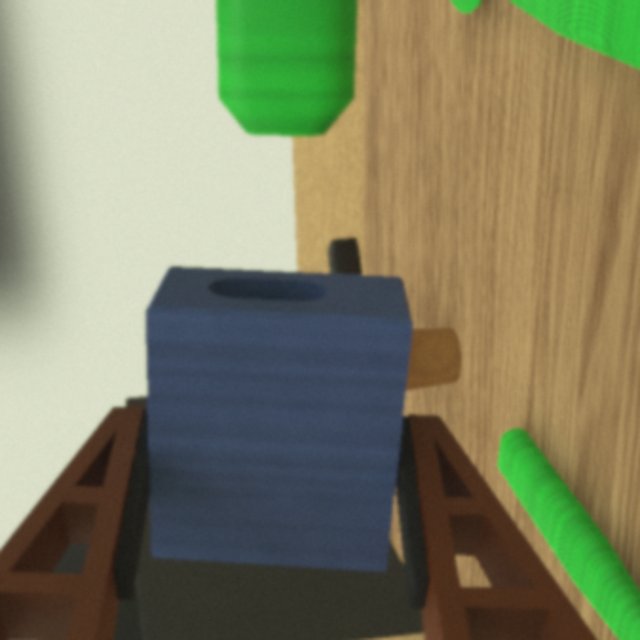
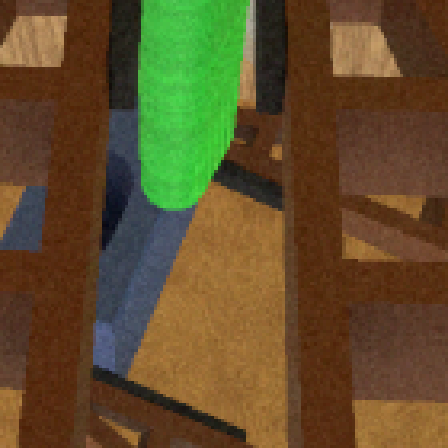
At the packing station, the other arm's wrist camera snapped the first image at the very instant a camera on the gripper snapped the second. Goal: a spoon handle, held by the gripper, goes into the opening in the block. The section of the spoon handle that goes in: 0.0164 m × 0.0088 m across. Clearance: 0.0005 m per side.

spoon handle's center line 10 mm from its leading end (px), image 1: (286, 43)
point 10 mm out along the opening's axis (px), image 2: (89, 179)
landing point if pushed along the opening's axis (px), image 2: (182, 224)
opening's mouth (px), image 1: (267, 289)
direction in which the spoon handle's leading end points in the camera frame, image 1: [0.01, 0.88, 0.47]
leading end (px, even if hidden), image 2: (186, 163)
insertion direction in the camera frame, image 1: [-0.03, 0.88, 0.47]
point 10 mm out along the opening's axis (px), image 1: (270, 220)
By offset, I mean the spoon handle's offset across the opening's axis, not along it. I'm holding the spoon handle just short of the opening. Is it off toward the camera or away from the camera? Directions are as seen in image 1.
It's off toward the camera.
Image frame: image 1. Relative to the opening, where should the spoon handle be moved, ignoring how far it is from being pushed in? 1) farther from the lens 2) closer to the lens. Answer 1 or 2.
1
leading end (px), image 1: (285, 132)
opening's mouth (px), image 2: (91, 203)
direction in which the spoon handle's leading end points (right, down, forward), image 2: [-0.01, 0.49, 0.87]
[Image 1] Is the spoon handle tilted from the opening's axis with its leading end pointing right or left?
right
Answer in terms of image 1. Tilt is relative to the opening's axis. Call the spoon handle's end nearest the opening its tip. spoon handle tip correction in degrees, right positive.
-2
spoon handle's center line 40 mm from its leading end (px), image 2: (192, 44)
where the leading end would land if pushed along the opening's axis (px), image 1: (278, 320)
